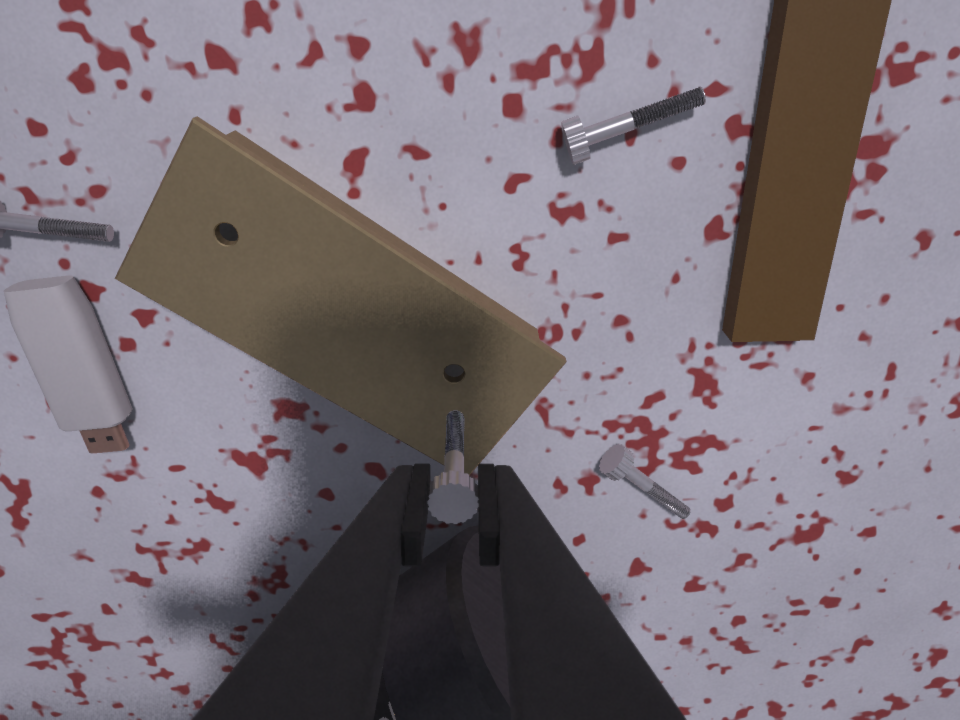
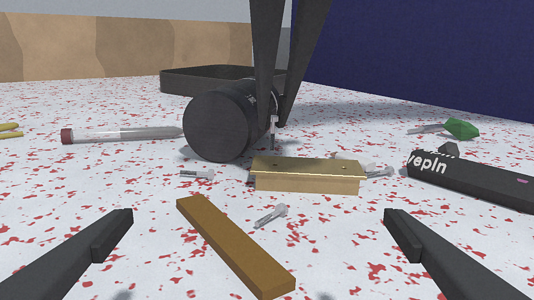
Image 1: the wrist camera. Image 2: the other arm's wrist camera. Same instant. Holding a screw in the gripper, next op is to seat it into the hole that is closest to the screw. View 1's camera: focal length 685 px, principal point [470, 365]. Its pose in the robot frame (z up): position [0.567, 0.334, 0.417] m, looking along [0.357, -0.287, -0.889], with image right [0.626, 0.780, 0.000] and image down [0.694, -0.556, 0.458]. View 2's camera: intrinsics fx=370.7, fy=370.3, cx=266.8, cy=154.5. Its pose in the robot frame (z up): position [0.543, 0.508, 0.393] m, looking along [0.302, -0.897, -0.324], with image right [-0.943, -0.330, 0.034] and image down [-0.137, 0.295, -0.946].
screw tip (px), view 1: [455, 417]
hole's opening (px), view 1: [453, 374]
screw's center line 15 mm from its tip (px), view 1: [453, 472]
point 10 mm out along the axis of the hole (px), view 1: [452, 403]
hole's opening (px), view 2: [275, 164]
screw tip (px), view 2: [272, 150]
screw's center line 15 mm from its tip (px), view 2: [272, 127]
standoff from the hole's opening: 8.6 mm
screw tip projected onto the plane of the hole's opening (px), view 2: [271, 163]
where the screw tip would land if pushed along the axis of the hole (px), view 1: [456, 391]

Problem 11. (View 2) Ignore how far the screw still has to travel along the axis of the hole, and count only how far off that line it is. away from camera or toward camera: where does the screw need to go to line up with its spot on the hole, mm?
toward camera, 2.8 mm

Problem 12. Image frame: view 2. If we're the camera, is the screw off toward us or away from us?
away from us

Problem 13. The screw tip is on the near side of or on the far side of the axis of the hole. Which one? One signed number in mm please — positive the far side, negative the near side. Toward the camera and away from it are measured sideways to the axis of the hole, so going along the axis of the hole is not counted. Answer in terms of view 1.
3.6

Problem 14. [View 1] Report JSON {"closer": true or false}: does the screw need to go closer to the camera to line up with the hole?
{"closer": true}
